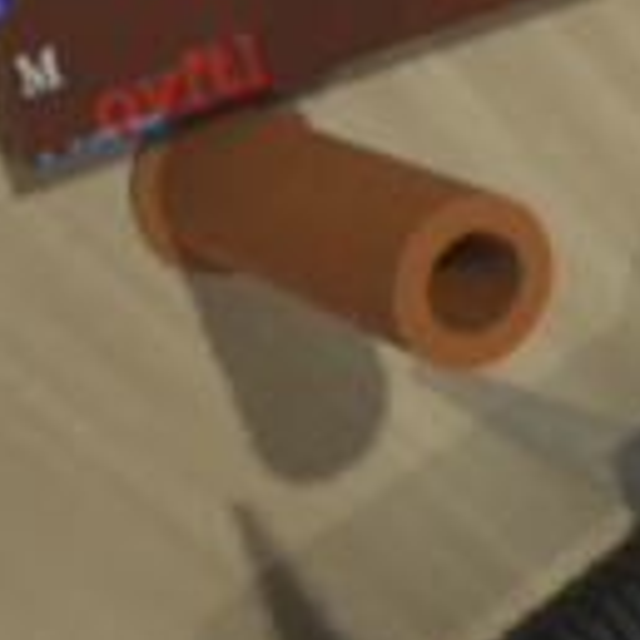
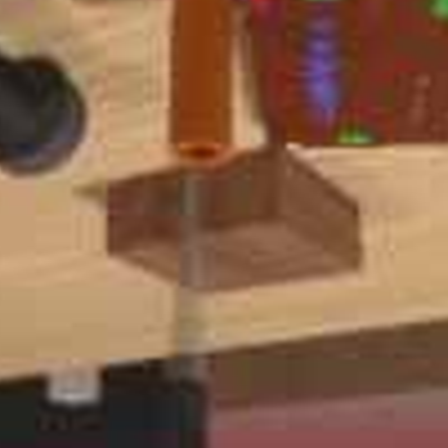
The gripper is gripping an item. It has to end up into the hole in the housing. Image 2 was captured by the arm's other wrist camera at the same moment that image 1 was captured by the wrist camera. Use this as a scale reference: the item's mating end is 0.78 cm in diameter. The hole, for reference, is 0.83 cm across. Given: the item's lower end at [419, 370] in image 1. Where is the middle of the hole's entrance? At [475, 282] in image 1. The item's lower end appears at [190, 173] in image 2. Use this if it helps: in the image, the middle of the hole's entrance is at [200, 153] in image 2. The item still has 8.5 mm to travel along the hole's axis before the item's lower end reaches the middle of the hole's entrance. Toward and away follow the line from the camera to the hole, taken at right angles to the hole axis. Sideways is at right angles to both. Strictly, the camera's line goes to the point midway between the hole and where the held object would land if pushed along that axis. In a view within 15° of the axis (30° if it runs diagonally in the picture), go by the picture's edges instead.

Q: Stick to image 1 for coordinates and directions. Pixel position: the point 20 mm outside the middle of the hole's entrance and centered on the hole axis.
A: [621, 343]

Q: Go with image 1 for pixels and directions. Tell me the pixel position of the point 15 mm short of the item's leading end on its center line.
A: [539, 422]

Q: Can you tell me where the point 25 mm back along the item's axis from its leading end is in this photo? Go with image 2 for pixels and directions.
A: [188, 293]

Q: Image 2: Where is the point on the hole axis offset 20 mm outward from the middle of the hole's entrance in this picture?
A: [199, 241]

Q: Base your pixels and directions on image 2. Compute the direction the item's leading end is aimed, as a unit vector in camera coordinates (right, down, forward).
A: [0.02, -0.99, 0.16]

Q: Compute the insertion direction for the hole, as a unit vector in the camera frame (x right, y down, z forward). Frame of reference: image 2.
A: [0.02, -0.98, 0.20]

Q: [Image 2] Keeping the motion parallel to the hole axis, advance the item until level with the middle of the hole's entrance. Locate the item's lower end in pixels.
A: [190, 135]

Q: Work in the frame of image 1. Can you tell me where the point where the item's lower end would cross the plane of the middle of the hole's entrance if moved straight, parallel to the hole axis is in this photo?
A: [362, 342]

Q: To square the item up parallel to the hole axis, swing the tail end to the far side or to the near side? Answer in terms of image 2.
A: near side

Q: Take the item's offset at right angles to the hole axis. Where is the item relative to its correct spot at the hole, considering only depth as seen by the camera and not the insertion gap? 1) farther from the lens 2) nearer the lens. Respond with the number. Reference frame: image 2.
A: 2

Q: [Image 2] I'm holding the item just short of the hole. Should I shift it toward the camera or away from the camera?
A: I should shift it away from the camera.

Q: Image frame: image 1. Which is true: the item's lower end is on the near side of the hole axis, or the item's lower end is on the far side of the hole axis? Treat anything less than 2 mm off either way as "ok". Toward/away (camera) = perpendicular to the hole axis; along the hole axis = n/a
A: near side

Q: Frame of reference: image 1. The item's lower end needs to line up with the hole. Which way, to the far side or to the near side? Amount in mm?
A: 6.5 mm to the far side
